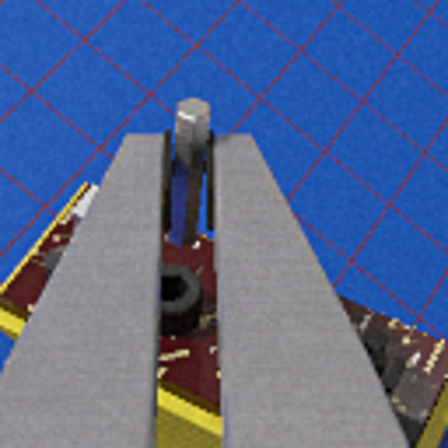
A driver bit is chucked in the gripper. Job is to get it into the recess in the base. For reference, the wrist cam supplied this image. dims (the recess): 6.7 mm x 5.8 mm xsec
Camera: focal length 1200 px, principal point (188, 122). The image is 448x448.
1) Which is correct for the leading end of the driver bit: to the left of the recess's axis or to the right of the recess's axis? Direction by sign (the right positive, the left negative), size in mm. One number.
+2.1

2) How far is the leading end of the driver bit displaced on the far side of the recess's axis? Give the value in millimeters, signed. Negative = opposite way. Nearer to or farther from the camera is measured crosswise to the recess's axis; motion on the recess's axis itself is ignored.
+3.6

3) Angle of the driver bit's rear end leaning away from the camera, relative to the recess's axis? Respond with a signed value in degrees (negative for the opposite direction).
+7.1

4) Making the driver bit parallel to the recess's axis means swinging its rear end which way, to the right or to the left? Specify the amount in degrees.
left, 4.8°

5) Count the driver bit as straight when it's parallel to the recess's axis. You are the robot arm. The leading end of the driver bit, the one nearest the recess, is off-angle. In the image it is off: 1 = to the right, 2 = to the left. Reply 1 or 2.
2

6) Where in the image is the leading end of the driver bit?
(181, 236)

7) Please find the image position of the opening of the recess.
(171, 287)

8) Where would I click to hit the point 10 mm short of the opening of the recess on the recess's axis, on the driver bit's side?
(170, 255)

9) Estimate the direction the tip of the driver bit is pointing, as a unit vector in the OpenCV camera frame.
[-0.07, 0.76, 0.65]

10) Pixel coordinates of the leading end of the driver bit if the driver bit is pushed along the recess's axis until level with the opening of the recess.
(182, 270)

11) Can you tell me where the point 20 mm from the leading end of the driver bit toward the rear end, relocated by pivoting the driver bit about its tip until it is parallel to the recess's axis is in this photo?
(179, 165)

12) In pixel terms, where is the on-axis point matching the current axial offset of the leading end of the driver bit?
(170, 253)
